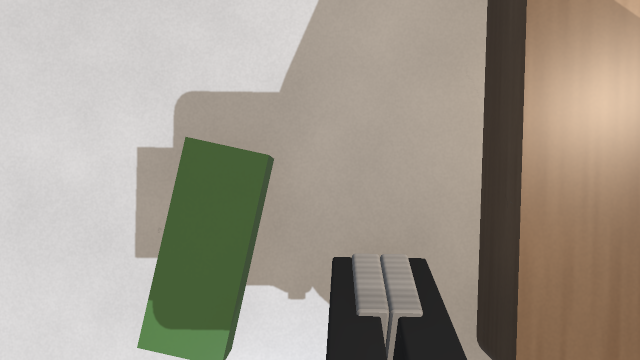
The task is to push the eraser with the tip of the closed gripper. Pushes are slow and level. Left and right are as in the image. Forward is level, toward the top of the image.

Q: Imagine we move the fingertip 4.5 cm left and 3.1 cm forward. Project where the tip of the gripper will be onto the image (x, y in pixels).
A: (200, 162)

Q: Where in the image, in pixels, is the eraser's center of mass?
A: (209, 247)

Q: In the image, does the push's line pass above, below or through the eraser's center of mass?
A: Above it

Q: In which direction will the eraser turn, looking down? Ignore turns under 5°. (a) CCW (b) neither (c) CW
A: a
